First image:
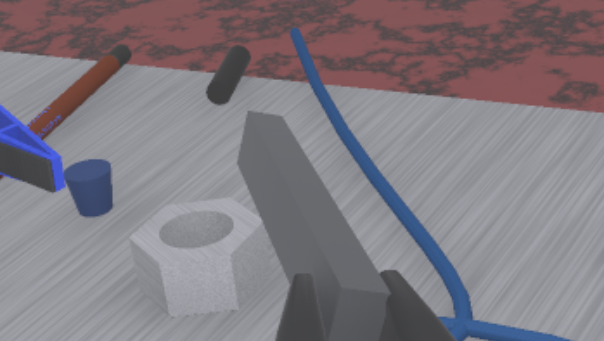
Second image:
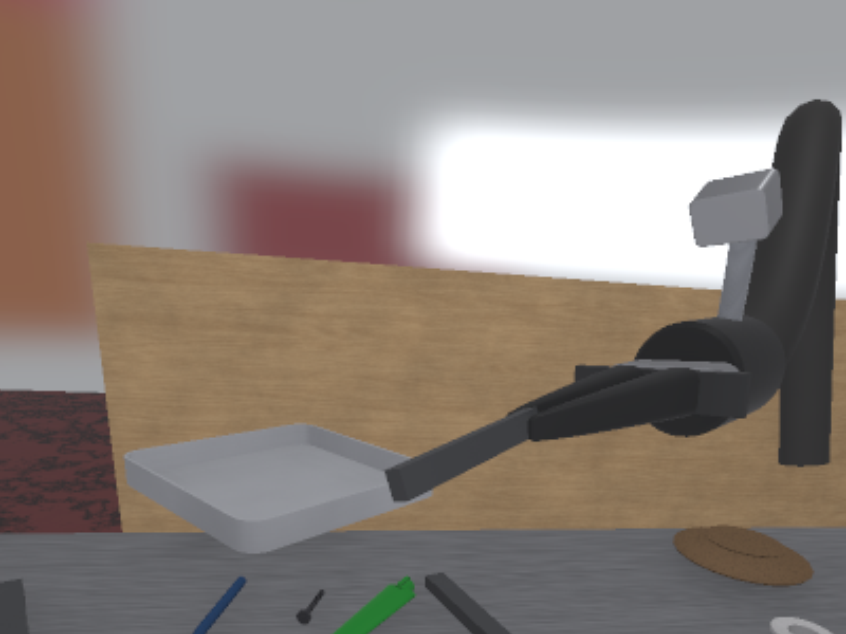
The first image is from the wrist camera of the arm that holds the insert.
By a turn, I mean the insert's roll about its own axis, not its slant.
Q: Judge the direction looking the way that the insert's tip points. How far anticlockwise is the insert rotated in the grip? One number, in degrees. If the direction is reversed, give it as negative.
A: -12.8

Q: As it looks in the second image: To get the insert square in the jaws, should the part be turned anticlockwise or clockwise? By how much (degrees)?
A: clockwise, 12.8°

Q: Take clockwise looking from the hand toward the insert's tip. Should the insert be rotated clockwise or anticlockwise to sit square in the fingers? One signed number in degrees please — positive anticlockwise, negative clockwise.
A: 12.8

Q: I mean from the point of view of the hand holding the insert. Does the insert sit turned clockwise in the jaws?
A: yes

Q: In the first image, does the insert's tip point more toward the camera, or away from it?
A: away
